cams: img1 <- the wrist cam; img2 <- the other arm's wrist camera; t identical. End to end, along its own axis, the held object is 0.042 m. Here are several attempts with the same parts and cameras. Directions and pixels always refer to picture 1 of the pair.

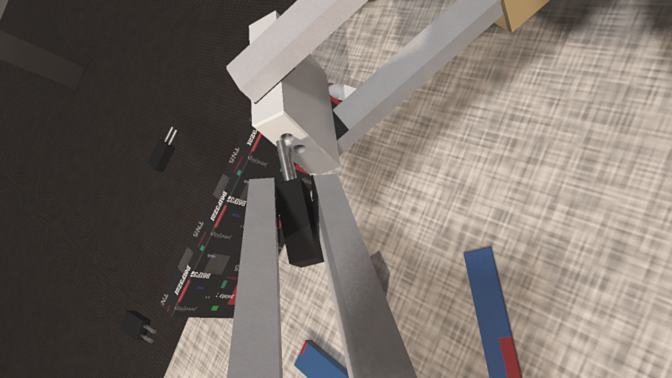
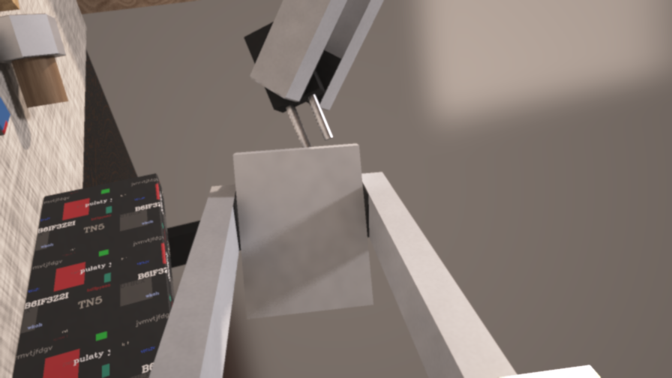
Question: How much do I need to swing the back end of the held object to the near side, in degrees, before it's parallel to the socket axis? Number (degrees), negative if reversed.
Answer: 16
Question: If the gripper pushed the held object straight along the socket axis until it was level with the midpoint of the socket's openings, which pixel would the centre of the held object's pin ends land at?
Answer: (283, 140)

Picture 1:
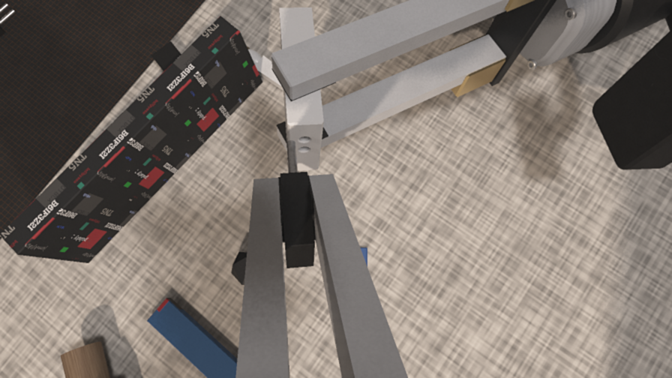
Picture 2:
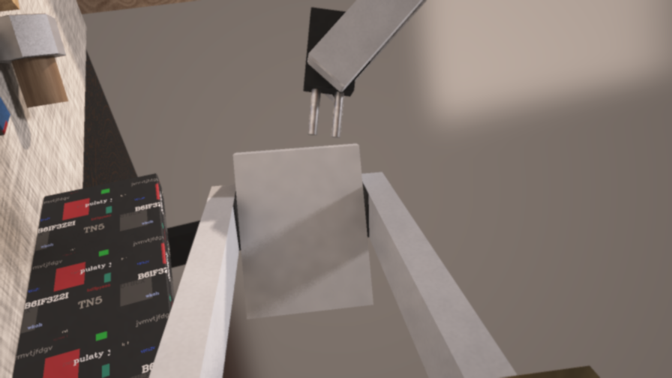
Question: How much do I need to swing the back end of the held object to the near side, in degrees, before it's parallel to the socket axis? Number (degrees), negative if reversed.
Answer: -10
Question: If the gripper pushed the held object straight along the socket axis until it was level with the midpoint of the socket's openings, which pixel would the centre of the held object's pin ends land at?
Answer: (290, 138)
